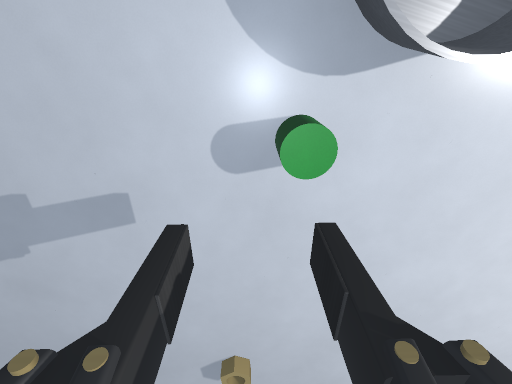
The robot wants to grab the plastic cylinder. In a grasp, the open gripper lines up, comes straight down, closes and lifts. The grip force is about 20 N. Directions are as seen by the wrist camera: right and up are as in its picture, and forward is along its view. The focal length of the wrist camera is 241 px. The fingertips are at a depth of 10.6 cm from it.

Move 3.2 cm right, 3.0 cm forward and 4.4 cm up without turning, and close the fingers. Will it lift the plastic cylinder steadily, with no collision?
No.

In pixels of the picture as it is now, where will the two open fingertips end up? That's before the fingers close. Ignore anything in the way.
(263, 154) and (357, 153)

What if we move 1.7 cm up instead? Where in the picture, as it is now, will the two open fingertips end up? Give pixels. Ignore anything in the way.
(191, 207) and (312, 205)

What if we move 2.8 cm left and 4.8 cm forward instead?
(166, 228) and (250, 227)

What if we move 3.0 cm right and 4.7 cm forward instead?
(258, 229) and (341, 227)

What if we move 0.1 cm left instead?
(187, 245) and (308, 243)

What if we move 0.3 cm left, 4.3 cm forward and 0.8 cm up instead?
(204, 217) and (290, 216)

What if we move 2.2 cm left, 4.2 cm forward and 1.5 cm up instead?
(174, 205) and (260, 204)

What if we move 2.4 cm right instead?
(245, 245) and (366, 243)

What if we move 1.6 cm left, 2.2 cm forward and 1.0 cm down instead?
(173, 255) and (273, 253)
